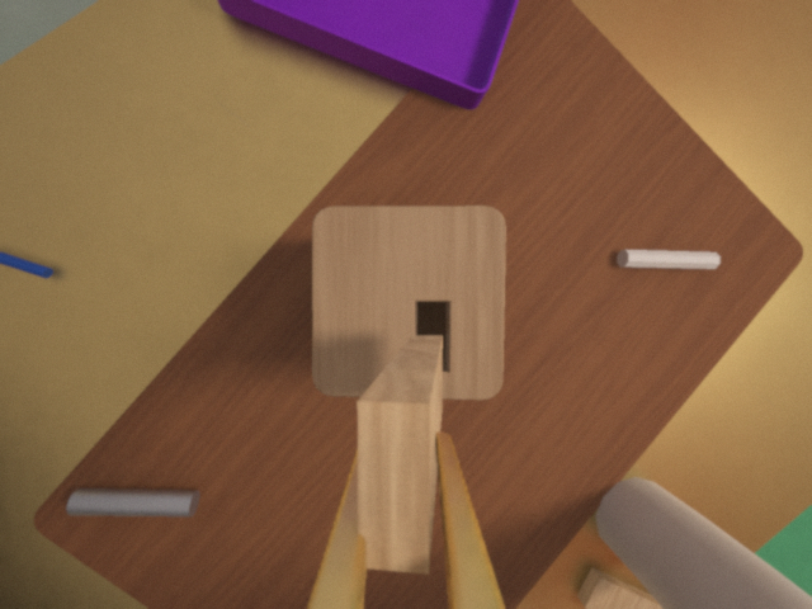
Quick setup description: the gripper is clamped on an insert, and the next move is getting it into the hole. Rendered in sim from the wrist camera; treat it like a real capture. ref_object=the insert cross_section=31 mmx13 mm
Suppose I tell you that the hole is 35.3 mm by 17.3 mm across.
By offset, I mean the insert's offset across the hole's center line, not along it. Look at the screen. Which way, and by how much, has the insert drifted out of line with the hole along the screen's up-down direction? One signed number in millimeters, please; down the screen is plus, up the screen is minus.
+11 mm
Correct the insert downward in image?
No
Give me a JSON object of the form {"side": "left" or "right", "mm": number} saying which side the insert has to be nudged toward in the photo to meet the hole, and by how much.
{"side": "right", "mm": 2}
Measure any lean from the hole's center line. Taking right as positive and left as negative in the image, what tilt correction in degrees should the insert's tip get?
-4°
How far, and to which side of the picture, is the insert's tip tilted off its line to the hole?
4° to the right
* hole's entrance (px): [432, 336]
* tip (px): [427, 371]
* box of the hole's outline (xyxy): [414, 301, 450, 372]
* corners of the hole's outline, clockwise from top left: [415, 301], [450, 301], [449, 372], [414, 371]
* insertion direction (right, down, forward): [0.06, -0.04, 1.00]
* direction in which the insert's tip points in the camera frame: [0.12, -0.04, 0.99]
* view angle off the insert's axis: 13 degrees
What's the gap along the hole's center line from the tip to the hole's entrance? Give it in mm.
Hard to tell when looking along the axis: probably 11 to 31 mm. A look from the side would settle it.
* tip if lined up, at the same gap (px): [432, 345]
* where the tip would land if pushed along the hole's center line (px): [427, 359]
